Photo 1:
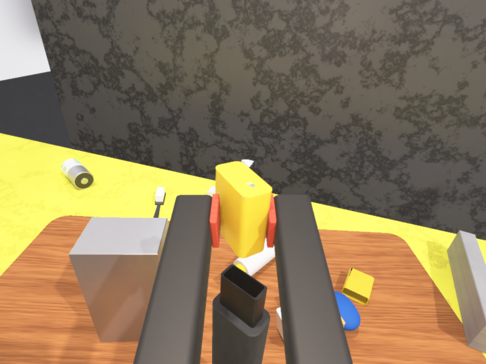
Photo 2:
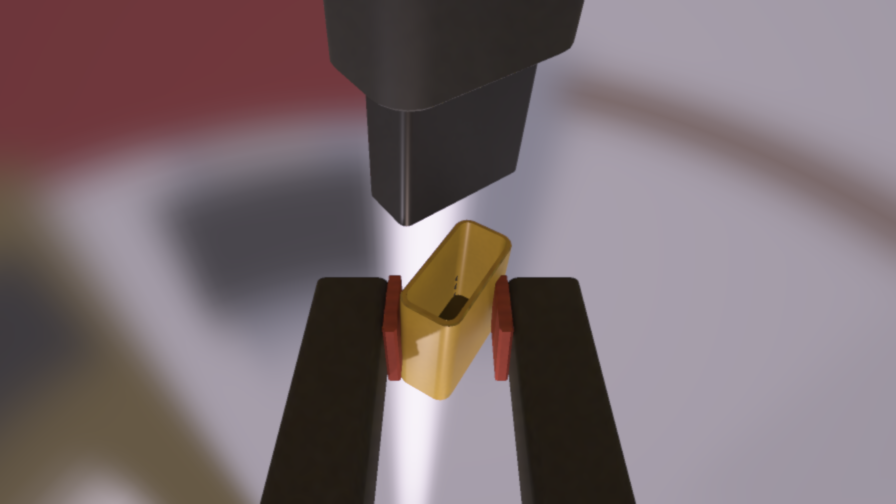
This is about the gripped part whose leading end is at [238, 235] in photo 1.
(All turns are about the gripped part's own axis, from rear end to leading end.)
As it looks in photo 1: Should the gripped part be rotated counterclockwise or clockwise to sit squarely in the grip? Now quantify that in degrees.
30.2 deg clockwise
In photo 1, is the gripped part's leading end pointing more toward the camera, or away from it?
away
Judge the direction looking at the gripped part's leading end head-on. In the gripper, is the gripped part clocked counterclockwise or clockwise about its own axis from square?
clockwise
